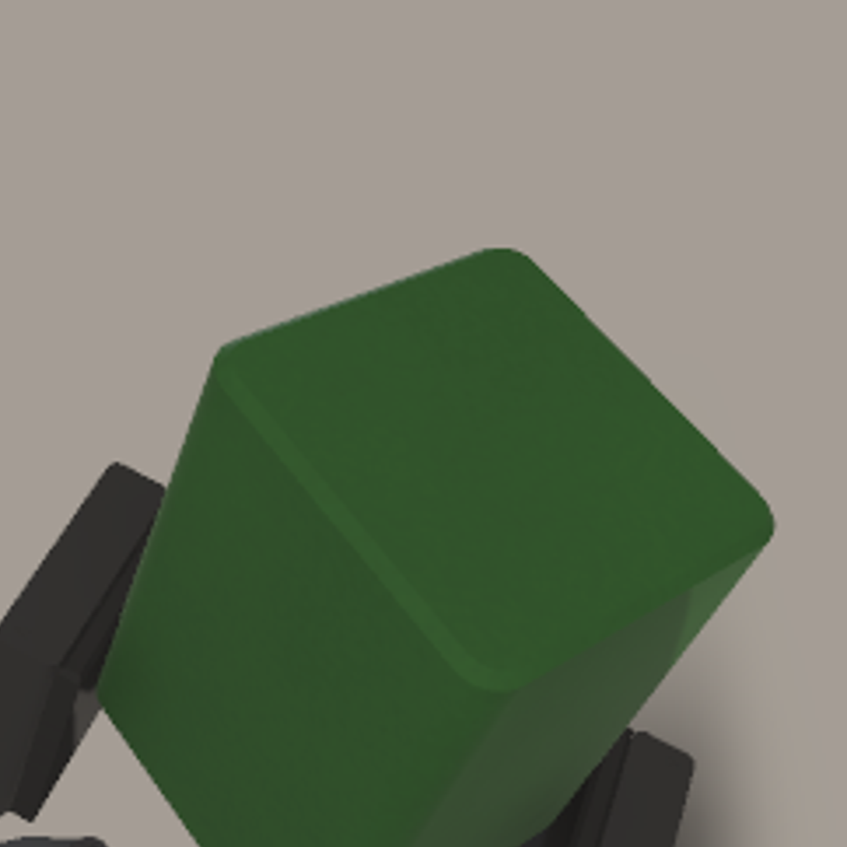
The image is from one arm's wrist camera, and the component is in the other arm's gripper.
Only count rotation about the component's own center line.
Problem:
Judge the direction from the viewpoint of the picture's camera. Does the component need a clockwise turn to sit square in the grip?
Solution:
No

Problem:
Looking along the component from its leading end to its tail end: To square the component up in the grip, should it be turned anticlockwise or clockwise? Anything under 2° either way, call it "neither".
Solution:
Anticlockwise
